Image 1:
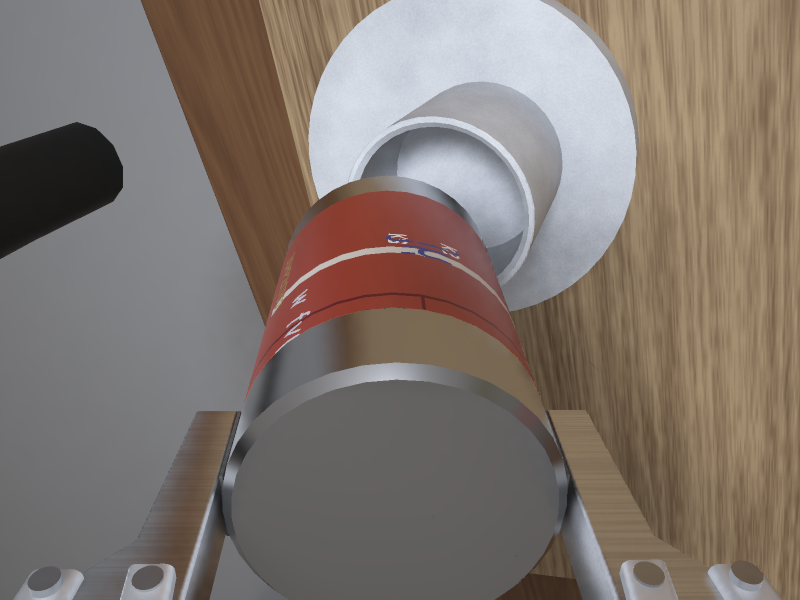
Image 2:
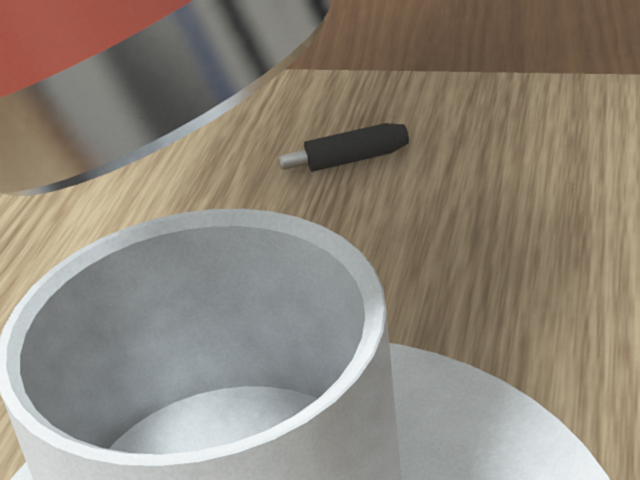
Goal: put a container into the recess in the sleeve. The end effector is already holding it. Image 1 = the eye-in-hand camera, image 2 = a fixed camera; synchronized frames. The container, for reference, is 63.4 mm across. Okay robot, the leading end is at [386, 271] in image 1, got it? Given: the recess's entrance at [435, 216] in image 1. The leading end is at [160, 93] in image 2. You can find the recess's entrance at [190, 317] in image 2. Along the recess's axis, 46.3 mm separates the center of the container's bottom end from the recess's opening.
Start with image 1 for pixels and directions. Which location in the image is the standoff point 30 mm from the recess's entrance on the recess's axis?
[409, 246]
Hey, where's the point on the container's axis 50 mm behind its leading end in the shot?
[389, 354]
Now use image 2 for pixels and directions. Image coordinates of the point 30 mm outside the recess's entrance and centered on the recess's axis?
[160, 183]
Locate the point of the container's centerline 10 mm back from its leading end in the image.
[129, 39]
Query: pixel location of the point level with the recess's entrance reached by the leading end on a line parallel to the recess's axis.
[206, 312]
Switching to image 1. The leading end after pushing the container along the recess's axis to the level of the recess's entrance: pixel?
[430, 221]
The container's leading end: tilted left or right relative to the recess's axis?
left
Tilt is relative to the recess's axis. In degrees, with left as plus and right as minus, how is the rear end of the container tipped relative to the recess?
-21°
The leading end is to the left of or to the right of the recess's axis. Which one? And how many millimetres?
left, 2.1 mm
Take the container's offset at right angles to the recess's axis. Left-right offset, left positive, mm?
2.1 mm
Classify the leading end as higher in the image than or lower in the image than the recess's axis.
lower
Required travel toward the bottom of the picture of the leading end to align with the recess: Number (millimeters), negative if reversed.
-2.3
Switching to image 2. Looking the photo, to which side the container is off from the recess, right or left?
Right
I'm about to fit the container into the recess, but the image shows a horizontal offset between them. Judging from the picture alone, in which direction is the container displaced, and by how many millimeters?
Right, 3.1 mm.
